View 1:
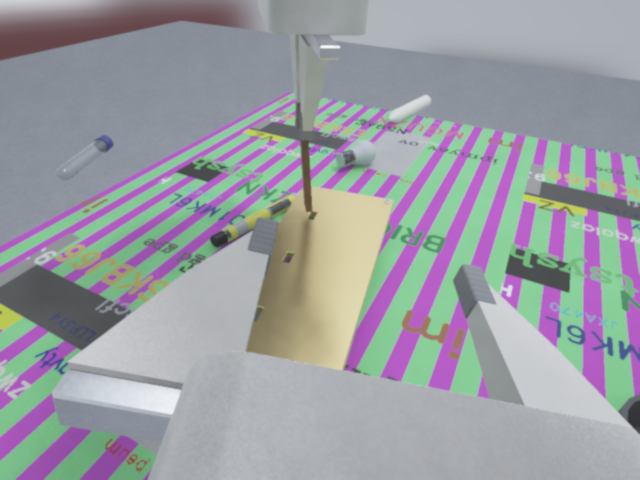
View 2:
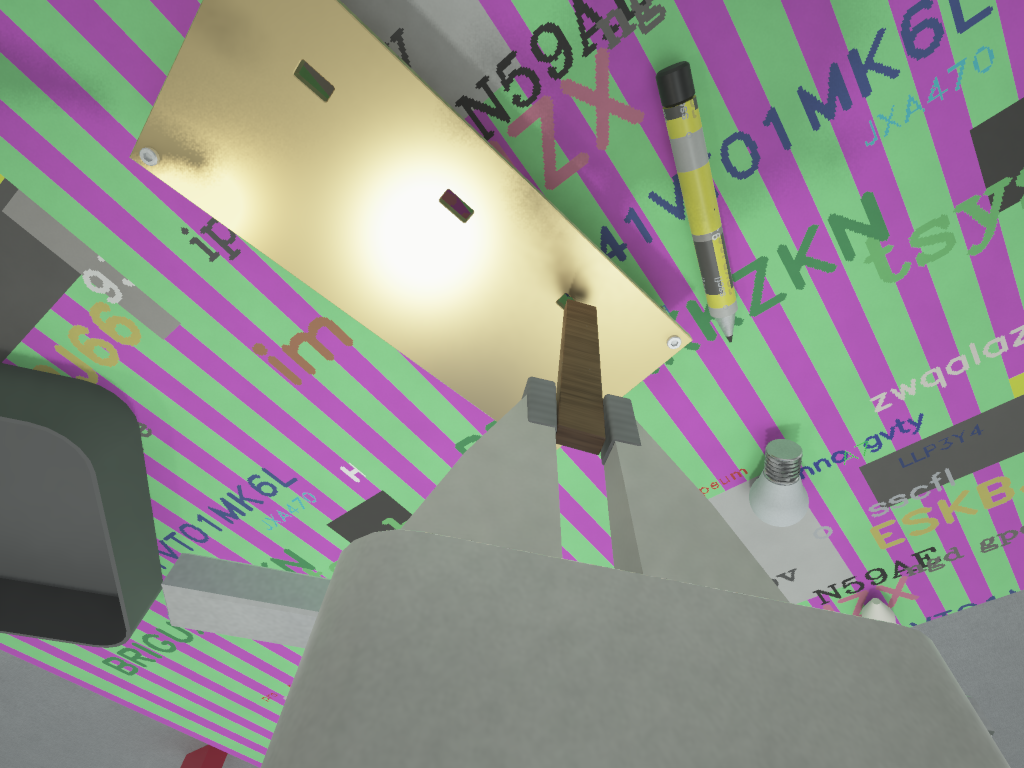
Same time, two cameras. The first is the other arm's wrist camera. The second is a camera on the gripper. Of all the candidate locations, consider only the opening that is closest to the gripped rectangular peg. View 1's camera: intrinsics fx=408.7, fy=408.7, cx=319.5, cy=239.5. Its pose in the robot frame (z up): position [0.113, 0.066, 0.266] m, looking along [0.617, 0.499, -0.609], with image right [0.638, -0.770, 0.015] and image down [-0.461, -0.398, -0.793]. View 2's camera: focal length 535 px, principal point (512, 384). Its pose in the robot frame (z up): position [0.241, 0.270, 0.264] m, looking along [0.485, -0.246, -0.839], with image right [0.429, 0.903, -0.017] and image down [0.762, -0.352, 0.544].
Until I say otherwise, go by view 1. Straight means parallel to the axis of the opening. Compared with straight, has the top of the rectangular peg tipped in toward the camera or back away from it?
It has tipped 7 degrees in toward the camera.

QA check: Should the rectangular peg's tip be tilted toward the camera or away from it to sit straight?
The tip should be tilted 7° toward the camera.

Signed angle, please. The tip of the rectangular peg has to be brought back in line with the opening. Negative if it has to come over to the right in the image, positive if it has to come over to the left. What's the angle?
2°

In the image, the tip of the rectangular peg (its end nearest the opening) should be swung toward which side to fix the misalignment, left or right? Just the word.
left

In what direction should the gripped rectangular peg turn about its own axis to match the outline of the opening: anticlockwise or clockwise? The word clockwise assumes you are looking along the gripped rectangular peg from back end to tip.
clockwise

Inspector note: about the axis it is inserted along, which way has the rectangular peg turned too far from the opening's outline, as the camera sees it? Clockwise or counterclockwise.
counterclockwise

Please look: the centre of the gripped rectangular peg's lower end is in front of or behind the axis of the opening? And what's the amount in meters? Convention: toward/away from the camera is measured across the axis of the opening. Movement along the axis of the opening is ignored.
0.0013 m behind

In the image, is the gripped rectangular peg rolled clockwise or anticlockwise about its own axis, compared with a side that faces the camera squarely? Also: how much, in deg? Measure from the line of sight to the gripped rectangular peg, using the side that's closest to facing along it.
Unclear from this view: probably between 2 deg clockwise and 29 deg anticlockwise. I'd look again from closer, or from another side.
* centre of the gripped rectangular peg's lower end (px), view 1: (308, 207)
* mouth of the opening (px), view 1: (312, 215)
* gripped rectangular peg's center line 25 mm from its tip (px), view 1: (306, 183)
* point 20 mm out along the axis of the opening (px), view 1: (312, 194)
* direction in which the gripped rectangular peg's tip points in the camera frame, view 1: [0.03, 0.71, 0.71]
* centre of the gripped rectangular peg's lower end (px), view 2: (580, 308)
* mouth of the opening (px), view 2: (571, 307)
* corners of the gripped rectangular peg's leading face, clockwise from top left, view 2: (567, 298), (596, 306), (592, 319), (563, 311)
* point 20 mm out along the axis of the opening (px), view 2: (575, 330)
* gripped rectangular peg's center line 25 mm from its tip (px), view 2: (579, 334)
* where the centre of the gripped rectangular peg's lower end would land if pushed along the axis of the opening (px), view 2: (578, 301)
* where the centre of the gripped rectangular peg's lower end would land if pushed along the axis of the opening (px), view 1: (308, 214)

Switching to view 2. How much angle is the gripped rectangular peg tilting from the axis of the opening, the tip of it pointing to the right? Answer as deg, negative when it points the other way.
4

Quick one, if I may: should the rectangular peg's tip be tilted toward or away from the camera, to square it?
Toward

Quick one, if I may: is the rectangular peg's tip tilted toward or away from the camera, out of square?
Away
